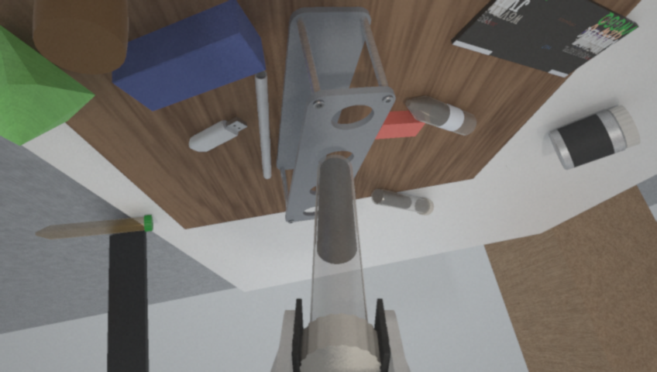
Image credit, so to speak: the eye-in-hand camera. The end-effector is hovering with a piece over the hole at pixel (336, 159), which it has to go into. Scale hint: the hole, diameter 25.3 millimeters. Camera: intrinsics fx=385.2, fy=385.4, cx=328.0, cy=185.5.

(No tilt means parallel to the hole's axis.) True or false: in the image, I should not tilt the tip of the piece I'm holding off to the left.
False
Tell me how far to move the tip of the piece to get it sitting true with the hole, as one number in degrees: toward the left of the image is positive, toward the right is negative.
5°
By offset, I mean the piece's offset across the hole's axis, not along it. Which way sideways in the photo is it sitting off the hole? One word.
left
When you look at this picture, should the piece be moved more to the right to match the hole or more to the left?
right
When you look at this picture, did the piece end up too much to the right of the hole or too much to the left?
left
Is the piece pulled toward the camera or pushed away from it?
pulled
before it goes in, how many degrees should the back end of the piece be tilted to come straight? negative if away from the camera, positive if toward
-36°
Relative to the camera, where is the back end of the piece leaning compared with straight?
Toward the camera
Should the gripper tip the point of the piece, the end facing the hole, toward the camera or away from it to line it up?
Toward the camera
